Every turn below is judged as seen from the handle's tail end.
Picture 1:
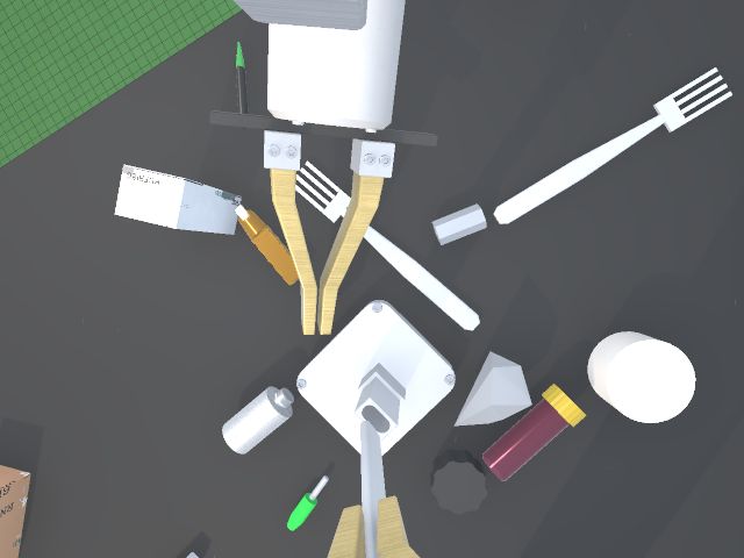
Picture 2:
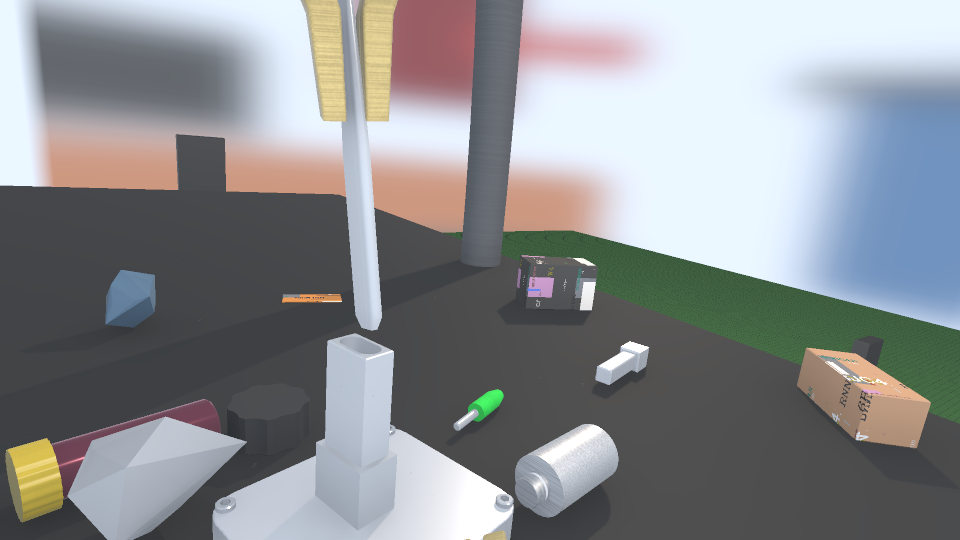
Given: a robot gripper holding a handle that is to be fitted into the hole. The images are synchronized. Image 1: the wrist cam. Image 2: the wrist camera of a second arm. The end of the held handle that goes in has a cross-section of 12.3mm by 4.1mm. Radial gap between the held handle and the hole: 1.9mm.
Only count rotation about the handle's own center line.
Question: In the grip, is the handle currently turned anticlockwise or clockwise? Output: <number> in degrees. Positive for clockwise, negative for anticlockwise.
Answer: -23
